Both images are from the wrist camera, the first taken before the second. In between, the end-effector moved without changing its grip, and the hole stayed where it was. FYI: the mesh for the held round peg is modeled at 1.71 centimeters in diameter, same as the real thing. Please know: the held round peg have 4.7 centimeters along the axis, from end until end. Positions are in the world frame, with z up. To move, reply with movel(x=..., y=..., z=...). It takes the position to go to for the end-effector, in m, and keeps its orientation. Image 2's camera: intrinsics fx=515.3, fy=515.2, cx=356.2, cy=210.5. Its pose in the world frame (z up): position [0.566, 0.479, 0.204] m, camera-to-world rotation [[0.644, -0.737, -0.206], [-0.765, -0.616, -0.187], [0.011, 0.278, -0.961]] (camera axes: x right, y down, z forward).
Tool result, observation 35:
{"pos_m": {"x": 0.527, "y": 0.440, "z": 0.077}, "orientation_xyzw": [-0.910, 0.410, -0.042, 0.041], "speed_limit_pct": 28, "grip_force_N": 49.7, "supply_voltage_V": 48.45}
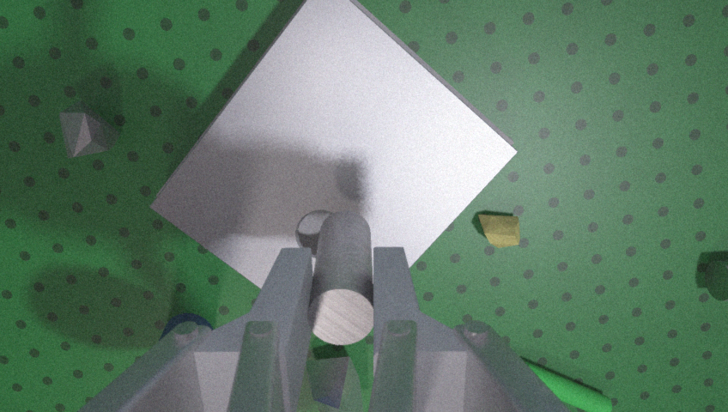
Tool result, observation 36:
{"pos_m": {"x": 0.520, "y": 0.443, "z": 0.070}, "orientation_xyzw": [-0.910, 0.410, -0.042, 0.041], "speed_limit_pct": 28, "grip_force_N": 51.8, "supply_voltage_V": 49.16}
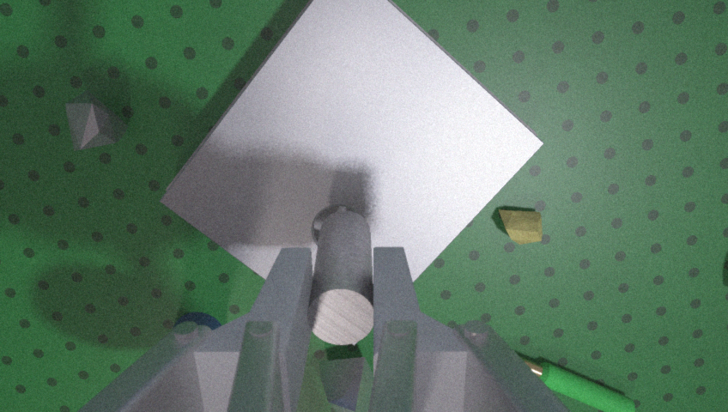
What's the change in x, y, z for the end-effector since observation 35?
{"x": -0.007, "y": 0.003, "z": -0.007}

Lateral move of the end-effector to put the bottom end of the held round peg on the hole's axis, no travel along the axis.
movel(x=0.517, y=0.444, z=0.070)
